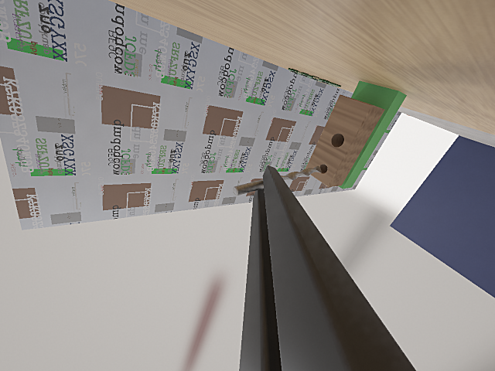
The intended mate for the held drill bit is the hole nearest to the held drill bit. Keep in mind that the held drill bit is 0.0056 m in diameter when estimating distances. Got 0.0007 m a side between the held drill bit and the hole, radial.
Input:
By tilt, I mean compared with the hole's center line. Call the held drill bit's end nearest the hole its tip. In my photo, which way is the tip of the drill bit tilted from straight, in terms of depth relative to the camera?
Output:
Toward the camera

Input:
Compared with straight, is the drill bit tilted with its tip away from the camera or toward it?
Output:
It's tilted with its tip toward the camera.

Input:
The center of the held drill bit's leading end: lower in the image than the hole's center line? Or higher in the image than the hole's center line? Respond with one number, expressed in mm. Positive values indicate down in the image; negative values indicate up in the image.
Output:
0.2

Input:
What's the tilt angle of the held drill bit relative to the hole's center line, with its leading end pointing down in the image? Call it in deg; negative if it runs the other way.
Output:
-8

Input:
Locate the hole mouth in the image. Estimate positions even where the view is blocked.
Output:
(323, 168)

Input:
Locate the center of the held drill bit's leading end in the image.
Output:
(319, 169)

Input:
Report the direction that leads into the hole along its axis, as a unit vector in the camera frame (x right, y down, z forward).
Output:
[0.78, -0.07, 0.62]

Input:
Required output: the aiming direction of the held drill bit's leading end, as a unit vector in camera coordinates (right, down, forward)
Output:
[0.82, -0.21, 0.53]

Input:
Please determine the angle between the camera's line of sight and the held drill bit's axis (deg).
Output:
40

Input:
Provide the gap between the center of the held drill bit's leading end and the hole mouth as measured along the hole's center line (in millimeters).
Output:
6.6

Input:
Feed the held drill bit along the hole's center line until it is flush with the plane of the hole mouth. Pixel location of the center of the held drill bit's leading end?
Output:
(324, 169)
